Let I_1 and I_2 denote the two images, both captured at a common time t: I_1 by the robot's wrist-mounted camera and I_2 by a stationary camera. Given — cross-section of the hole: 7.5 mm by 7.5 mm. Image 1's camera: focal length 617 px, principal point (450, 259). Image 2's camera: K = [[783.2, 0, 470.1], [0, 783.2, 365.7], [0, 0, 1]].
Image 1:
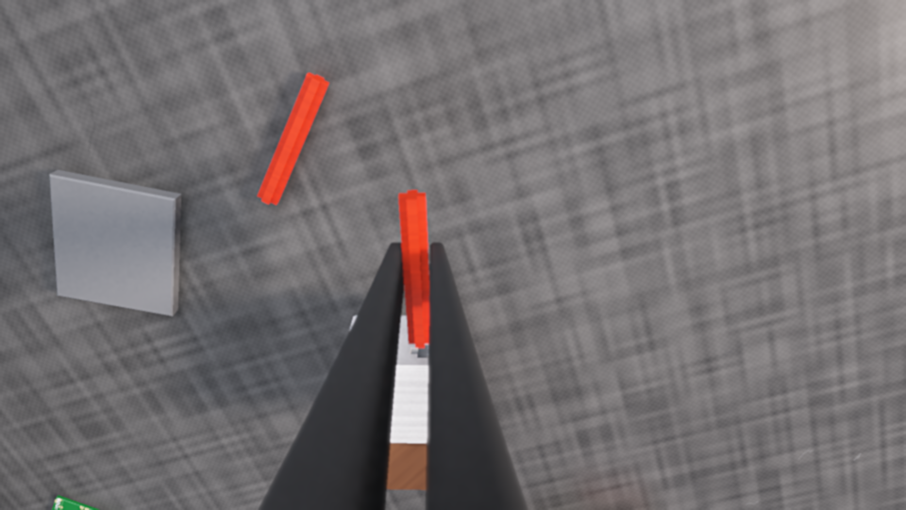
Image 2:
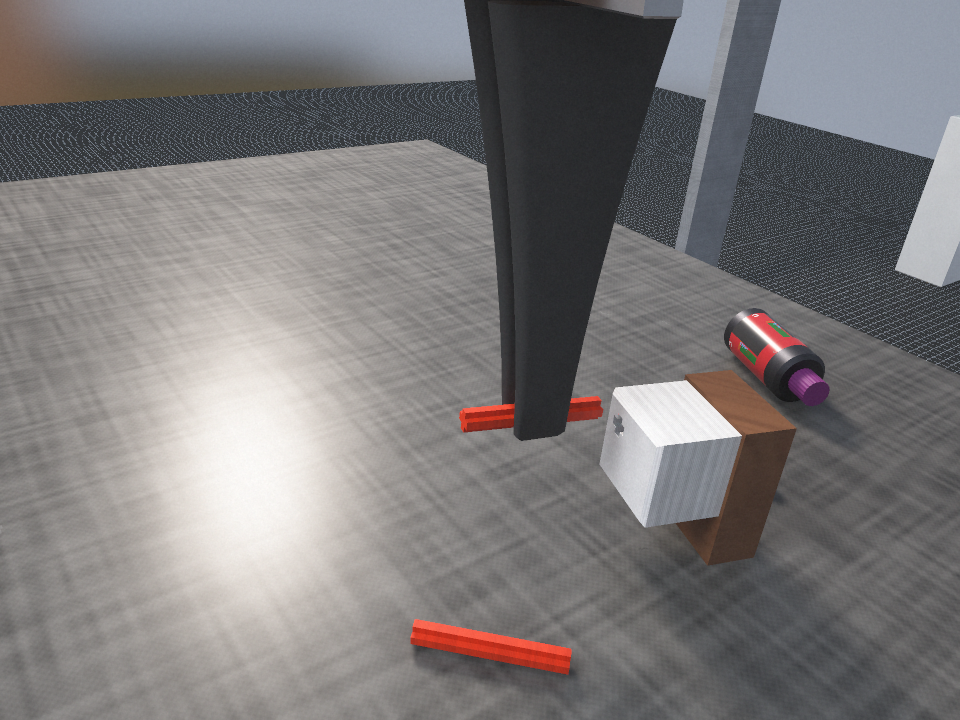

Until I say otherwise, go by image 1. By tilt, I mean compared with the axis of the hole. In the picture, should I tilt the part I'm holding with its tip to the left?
Yes

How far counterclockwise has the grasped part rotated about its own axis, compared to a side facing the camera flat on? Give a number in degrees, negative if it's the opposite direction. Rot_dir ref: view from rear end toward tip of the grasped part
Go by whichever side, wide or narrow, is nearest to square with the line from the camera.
-3

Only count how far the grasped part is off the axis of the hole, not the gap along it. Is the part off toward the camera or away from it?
toward

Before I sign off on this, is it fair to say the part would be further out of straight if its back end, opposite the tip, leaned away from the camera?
No

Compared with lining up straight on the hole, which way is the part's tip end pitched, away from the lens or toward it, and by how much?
Away from the lens, 2°

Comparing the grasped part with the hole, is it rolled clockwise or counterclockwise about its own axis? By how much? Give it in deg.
2° counterclockwise

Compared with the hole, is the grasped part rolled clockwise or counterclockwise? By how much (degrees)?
2° counterclockwise
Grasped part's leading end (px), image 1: (420, 341)
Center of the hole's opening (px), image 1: (422, 351)
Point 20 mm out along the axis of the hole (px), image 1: (422, 295)
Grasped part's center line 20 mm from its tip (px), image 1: (416, 282)
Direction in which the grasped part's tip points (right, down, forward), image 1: [0.02, 0.89, 0.46]
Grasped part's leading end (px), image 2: (597, 407)
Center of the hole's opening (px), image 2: (618, 425)
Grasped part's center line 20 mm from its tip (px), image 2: (541, 412)
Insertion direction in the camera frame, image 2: [0.96, -0.08, 0.28]
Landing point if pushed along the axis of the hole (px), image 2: (623, 404)
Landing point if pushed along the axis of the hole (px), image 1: (420, 366)

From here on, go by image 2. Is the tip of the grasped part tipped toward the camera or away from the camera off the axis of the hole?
Away

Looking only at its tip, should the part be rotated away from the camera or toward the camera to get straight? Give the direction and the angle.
Toward the camera, 3°
